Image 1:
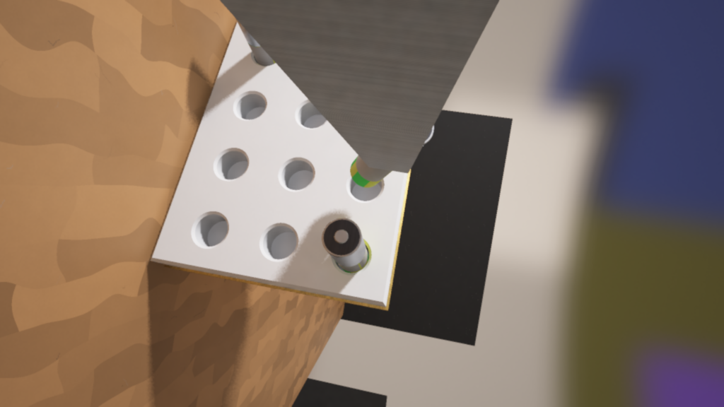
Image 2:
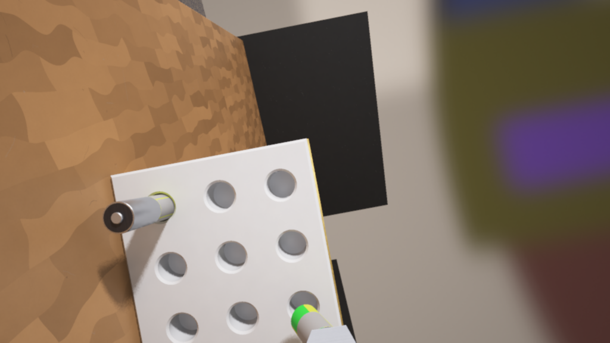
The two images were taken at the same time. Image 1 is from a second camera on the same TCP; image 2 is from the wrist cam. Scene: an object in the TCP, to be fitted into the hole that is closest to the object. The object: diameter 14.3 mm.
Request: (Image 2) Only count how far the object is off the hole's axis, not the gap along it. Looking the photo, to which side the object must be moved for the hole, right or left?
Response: Left
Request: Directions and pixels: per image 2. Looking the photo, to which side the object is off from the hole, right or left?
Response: Right
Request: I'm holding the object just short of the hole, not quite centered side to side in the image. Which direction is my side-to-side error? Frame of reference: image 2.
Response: Rightward.
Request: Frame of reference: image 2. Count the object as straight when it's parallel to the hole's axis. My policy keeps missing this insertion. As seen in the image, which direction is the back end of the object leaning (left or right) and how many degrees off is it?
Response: Right, 20.7 degrees
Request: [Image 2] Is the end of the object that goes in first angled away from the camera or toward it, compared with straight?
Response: away
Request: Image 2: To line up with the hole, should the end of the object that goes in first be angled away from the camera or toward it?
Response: toward
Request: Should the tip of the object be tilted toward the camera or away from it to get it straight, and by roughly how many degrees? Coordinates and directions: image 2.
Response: Toward the camera, 4.3°
